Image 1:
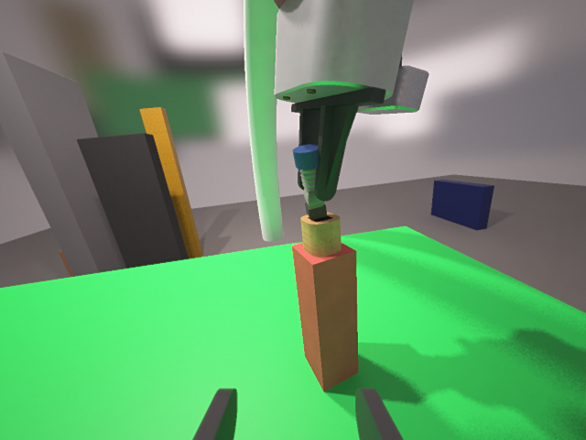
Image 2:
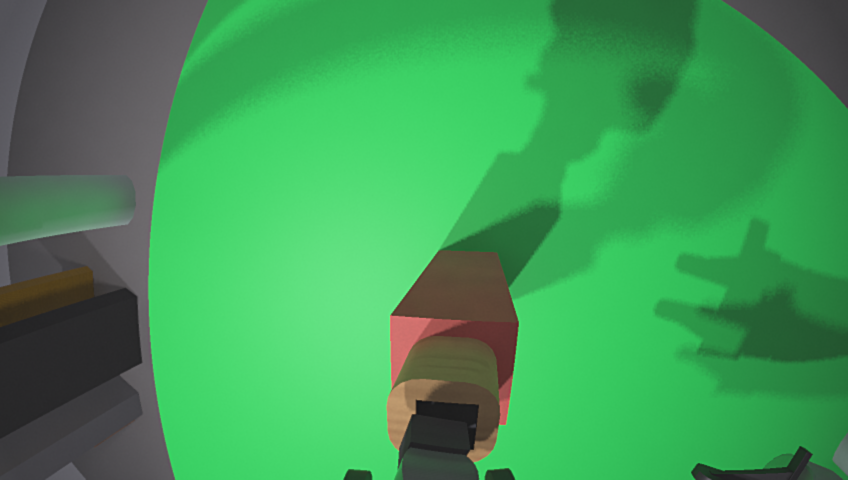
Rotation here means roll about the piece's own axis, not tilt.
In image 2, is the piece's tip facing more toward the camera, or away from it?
away
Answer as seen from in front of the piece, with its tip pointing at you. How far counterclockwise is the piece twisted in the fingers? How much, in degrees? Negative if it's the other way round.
+15.0
